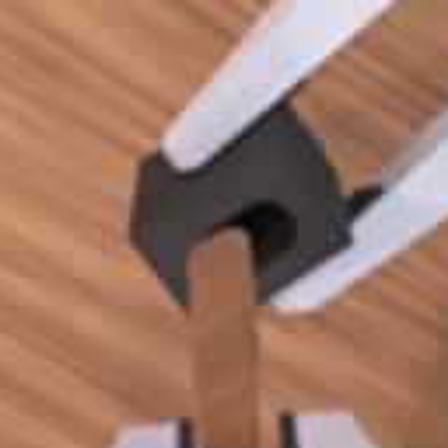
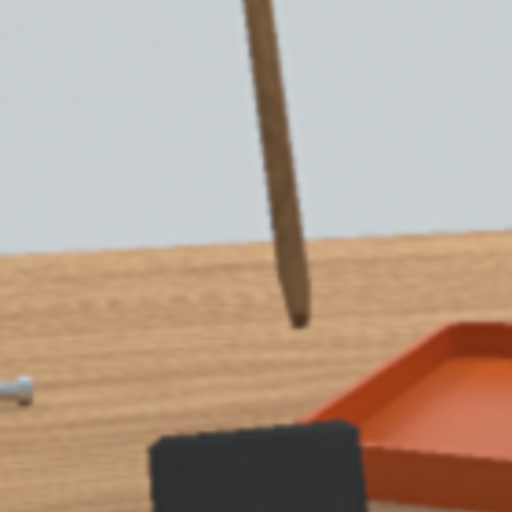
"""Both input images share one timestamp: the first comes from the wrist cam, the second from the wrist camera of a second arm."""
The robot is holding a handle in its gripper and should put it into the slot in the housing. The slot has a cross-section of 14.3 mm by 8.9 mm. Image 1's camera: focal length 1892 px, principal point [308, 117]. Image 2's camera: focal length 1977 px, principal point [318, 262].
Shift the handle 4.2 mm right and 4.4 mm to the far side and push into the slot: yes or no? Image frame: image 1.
No. Turn the handle 4 degrees counterclockwise, as seen from its back end. Then make that move, and push it straight in.
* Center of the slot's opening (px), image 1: [249, 241]
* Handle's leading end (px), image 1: [218, 241]
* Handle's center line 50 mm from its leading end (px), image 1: [227, 387]
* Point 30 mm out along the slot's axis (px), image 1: [254, 311]
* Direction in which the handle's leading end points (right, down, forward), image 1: [-0.06, -0.25, 0.97]
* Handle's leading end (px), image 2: [299, 321]
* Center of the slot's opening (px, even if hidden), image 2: [251, 455]
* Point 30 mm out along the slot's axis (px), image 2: [225, 167]
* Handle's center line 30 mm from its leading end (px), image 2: [264, 49]
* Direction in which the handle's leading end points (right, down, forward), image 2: [0.13, 0.93, -0.33]
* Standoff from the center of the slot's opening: 13.5 mm
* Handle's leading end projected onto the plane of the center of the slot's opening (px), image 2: [313, 452]
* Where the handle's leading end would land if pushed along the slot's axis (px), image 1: [217, 212]

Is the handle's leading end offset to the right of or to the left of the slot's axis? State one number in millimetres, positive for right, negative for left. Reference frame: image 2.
6.0

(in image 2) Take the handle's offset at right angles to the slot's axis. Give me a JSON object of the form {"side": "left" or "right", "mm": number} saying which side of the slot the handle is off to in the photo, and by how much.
{"side": "right", "mm": 6.0}
